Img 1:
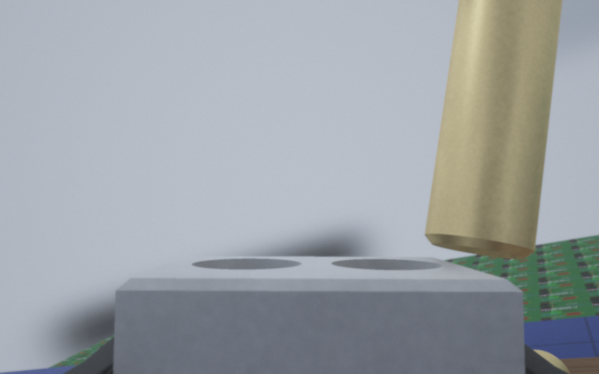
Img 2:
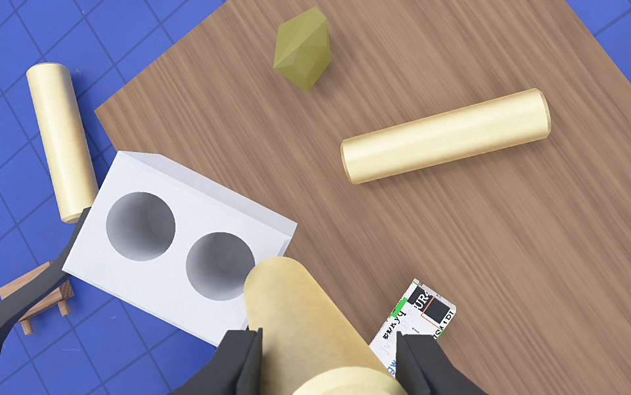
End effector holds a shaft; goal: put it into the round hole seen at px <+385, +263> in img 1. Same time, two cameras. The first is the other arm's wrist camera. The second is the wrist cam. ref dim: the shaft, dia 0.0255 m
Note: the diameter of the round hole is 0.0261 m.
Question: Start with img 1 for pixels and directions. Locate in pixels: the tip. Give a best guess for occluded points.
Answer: (476, 251)

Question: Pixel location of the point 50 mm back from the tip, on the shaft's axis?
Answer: (500, 61)

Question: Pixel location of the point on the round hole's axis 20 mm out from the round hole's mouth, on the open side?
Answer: (384, 180)

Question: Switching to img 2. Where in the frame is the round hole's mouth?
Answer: (220, 266)

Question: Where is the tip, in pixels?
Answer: (278, 289)

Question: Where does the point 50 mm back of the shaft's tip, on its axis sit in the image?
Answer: (299, 336)

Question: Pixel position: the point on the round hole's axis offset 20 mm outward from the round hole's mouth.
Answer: (208, 278)

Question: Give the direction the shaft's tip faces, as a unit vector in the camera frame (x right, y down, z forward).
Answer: [-0.19, -0.06, 0.98]

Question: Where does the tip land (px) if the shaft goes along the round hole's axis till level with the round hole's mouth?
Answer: (278, 287)

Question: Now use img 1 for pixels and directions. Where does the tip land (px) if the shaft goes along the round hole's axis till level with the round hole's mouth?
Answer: (476, 263)

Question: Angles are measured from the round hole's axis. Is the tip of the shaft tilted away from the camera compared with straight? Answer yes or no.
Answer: no

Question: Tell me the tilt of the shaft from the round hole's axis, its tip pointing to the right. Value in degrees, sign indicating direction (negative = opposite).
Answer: -9

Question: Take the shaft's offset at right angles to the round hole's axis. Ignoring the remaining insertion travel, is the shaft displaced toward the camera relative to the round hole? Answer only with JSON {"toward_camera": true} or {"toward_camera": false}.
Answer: {"toward_camera": false}

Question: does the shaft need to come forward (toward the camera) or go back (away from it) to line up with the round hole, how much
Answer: forward, 9 mm

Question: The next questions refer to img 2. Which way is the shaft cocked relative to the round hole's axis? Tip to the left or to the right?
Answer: left

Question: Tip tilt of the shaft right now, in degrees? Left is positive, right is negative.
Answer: +11°
